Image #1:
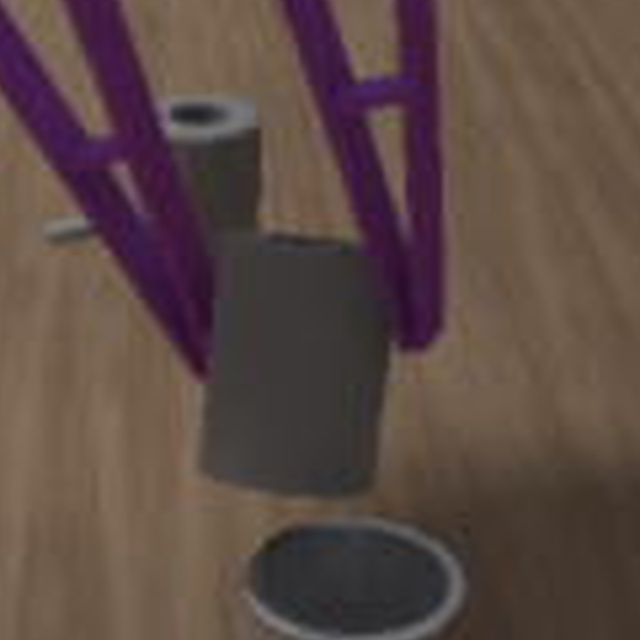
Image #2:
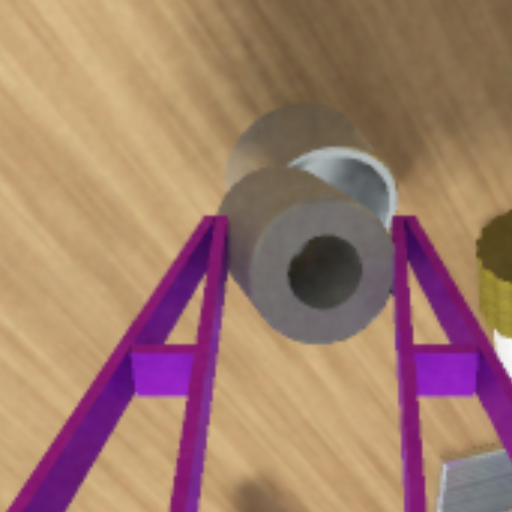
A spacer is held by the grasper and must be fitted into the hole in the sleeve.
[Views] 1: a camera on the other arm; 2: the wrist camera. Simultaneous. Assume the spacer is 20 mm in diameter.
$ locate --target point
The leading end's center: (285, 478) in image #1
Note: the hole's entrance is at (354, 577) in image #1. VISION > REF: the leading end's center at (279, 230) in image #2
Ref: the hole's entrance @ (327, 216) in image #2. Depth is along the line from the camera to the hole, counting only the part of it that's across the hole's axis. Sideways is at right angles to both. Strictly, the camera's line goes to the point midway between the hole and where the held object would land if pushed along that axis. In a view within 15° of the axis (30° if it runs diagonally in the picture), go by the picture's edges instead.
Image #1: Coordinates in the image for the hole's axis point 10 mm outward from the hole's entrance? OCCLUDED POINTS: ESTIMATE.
(359, 501)
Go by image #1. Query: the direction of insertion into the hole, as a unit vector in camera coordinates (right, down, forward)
[0.00, 0.79, 0.61]
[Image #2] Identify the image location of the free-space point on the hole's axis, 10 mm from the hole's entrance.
(350, 249)
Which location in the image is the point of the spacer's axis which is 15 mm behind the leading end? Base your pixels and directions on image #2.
(303, 252)
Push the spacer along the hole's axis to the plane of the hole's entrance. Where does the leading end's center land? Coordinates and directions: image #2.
(263, 204)
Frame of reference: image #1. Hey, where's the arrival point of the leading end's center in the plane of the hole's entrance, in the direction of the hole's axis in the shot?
(283, 534)
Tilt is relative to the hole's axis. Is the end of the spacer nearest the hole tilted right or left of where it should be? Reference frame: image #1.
left
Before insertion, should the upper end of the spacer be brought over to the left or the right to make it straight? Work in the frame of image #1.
left
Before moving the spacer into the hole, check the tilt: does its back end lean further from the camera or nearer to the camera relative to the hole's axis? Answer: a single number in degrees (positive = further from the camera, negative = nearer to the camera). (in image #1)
21
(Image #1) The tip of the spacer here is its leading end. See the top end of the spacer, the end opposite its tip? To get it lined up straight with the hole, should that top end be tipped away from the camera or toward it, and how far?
Toward the camera, 21 degrees.
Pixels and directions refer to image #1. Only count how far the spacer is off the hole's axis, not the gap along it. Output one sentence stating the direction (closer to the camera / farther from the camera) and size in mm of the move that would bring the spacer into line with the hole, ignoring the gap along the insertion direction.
Move it 8 mm closer to the camera.
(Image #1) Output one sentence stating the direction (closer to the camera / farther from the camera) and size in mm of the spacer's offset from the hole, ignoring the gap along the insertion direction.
The spacer is 8 mm farther from the camera.
